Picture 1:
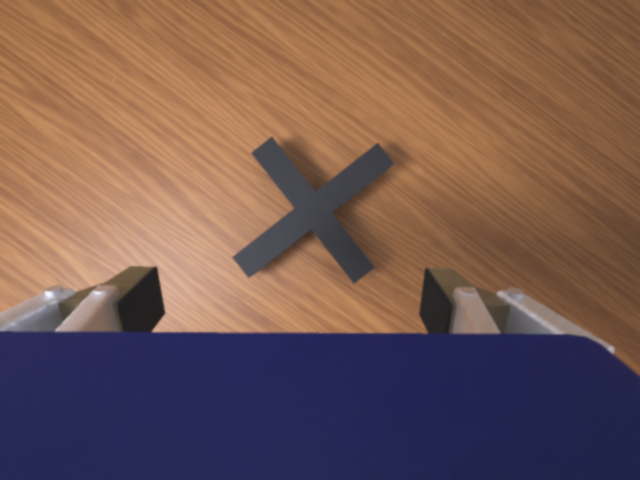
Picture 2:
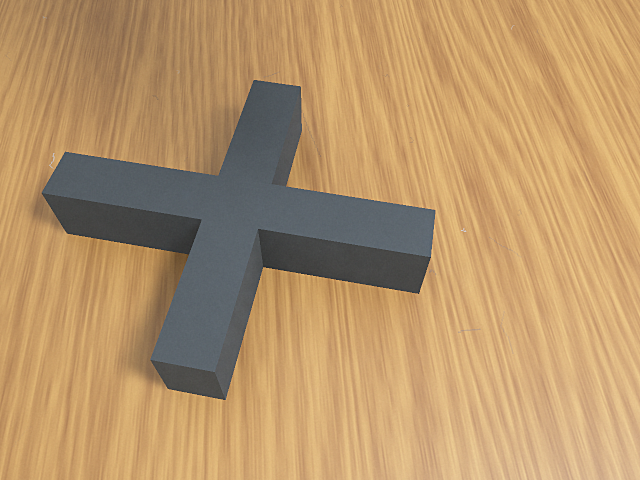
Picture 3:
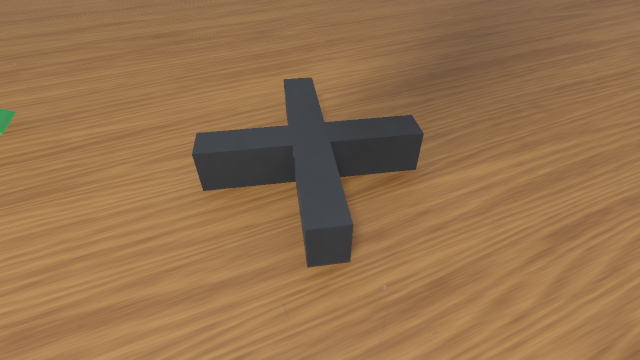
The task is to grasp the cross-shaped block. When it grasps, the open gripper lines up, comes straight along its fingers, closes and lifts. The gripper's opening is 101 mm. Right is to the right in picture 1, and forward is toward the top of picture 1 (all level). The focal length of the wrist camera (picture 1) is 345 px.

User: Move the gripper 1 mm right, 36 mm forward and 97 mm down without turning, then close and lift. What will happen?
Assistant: The fingers miss it, and close on air.

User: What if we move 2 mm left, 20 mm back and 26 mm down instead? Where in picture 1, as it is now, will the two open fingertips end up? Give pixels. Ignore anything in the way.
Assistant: [182, 325] and [400, 326]

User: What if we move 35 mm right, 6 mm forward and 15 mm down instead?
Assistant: [258, 270] and [492, 272]

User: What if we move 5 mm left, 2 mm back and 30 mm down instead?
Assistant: [179, 284] and [391, 286]

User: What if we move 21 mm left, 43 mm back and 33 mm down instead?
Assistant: [150, 368] and [358, 369]

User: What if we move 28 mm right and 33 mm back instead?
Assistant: [234, 375] and [492, 376]

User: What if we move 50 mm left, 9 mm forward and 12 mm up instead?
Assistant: [3, 270] and [290, 271]
